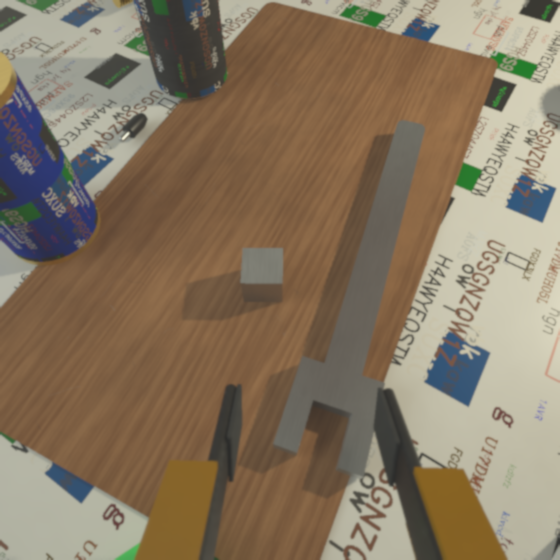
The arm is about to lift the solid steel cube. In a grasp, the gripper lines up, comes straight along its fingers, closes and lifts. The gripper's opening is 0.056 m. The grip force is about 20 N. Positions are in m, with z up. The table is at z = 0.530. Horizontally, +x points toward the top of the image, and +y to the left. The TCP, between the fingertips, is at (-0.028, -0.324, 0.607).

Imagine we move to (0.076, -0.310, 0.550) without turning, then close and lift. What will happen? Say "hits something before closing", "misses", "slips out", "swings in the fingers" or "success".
success

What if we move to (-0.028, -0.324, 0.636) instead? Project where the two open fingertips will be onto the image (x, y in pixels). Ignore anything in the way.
(235, 384) and (390, 388)

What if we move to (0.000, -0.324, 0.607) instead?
(246, 339) and (370, 342)
